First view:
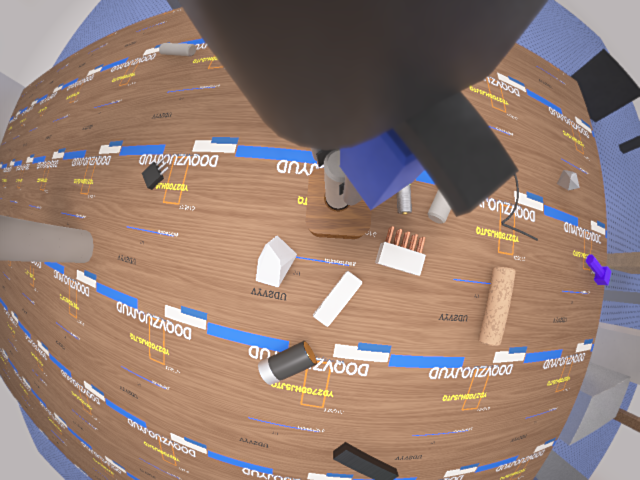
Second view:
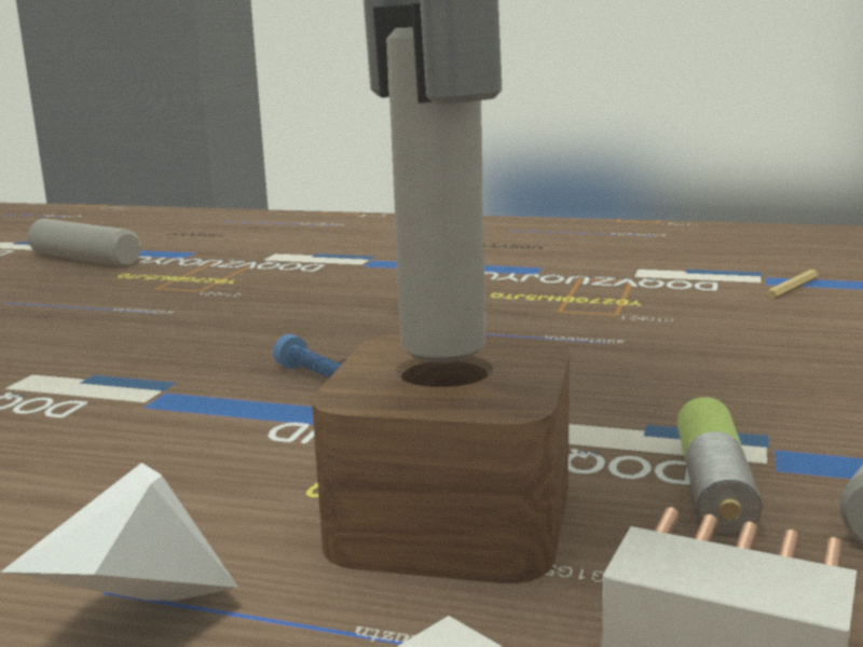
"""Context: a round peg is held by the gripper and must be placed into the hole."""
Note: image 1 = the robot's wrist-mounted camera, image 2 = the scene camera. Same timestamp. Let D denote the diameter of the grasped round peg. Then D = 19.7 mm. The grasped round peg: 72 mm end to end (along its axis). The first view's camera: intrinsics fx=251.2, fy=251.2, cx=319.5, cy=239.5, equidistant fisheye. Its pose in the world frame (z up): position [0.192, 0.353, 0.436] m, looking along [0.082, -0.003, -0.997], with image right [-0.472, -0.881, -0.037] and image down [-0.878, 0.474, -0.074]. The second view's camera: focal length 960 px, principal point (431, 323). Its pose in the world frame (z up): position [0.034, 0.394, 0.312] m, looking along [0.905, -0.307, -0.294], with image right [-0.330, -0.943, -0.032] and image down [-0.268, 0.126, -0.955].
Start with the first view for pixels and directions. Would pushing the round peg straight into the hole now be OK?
Yes. It's lined up and straight, so guide it straight in.
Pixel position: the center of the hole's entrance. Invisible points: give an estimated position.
(338, 198)
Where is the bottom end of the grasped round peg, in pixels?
(338, 196)
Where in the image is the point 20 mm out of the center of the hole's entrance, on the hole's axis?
(338, 191)
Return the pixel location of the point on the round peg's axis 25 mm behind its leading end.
(339, 188)
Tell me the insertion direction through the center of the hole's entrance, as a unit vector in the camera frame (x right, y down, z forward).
[0.04, 0.07, 1.00]
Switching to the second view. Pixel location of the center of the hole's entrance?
(444, 369)
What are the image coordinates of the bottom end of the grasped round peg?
(443, 351)
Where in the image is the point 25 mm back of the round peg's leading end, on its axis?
(439, 245)
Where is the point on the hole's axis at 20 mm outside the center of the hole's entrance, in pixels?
(441, 286)
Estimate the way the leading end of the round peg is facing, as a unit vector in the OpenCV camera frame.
[0.03, 0.95, 0.29]
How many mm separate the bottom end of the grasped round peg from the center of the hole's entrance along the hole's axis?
4.5 mm
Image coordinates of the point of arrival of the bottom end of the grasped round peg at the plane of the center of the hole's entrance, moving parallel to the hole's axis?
(443, 369)
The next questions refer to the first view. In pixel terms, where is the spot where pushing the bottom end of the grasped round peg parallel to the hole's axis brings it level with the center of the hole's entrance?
(337, 198)
